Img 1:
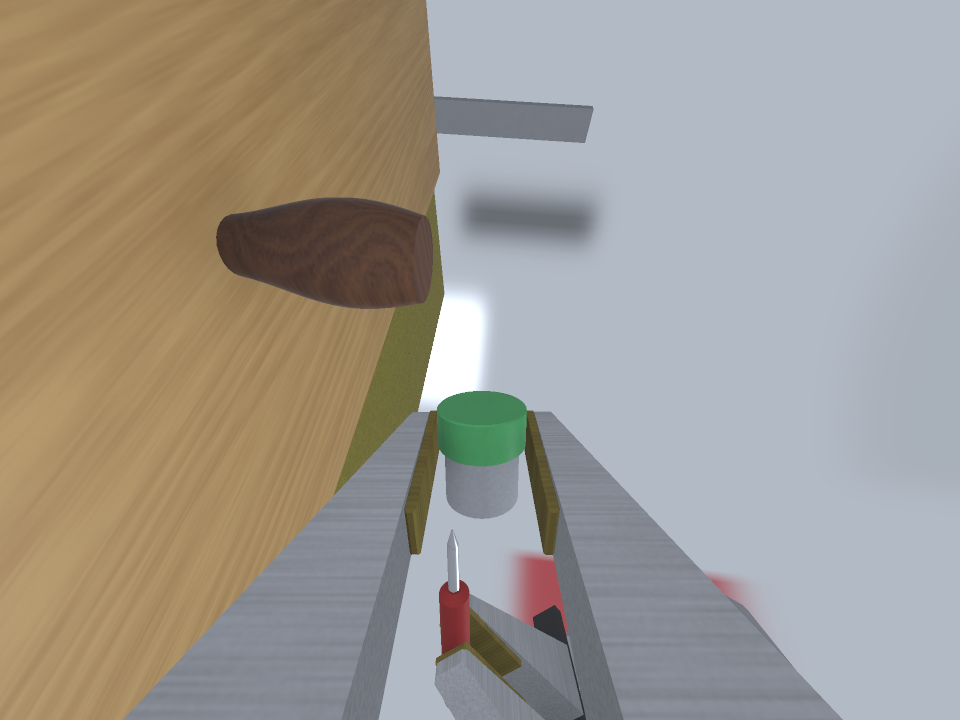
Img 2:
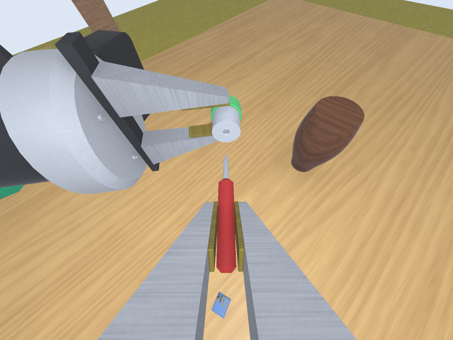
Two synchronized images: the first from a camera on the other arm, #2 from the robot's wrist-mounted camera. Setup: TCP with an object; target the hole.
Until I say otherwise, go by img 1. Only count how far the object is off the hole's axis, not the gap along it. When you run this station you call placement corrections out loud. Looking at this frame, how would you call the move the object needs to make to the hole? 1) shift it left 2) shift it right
2
